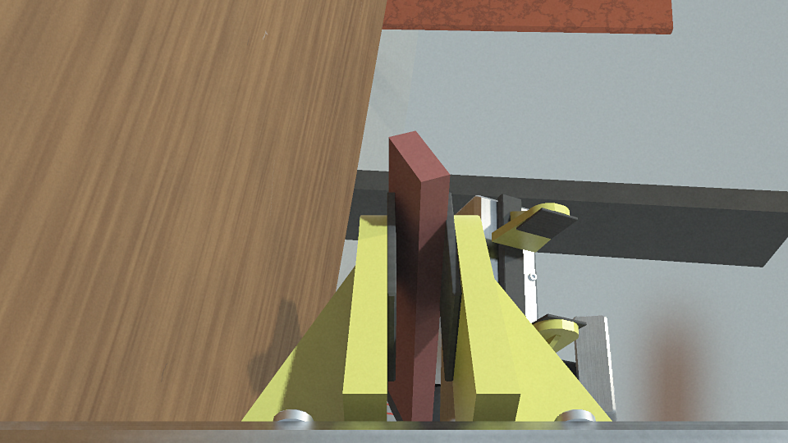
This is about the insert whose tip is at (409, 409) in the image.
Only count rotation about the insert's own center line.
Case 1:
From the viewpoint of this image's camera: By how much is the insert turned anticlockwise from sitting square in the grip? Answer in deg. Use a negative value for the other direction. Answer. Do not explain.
22

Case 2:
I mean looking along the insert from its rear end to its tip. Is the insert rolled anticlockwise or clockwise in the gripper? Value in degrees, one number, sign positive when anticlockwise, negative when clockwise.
22

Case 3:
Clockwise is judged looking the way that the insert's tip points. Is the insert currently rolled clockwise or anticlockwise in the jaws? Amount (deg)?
22° anticlockwise
